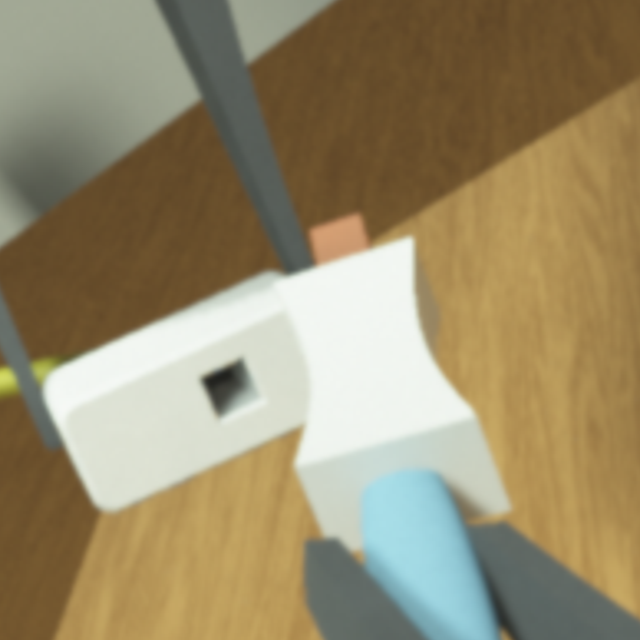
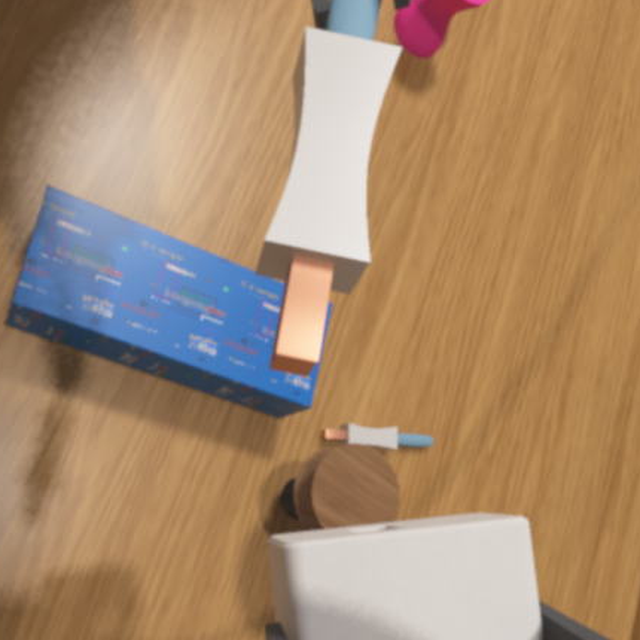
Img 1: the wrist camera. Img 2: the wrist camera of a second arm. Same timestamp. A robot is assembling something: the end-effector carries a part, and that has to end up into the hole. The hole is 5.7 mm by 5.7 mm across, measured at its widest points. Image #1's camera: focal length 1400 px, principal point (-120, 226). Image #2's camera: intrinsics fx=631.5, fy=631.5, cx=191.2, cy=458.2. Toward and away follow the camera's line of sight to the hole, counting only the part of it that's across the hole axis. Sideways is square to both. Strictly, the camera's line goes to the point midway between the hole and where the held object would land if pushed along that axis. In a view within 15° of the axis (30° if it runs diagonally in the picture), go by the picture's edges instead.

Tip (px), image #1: (342, 242)
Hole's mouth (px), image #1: (232, 389)
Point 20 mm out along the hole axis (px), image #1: (279, 430)
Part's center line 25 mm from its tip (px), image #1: (370, 355)
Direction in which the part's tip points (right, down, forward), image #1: [0.20, -0.38, 0.90]
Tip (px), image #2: (292, 366)
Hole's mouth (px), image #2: (373, 528)
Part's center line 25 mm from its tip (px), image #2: (322, 190)
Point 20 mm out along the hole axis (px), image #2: (358, 394)
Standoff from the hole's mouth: 22.3 mm
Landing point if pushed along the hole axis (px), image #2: (312, 549)
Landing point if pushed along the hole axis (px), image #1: (281, 220)

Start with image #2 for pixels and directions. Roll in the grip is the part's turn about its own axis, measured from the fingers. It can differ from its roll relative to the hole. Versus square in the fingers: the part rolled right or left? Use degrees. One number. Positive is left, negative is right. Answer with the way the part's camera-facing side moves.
-20

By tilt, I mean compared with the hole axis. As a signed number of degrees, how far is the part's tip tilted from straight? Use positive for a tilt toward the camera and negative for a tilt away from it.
+15°

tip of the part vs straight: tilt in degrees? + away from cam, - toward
-15°

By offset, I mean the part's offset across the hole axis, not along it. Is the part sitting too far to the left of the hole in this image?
Yes

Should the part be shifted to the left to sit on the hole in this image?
No

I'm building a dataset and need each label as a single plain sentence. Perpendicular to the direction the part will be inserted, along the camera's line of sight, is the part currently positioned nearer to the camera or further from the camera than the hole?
It is positioned nearer to the camera.

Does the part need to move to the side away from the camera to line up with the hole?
Yes

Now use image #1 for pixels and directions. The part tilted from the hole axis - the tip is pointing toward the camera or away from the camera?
Away
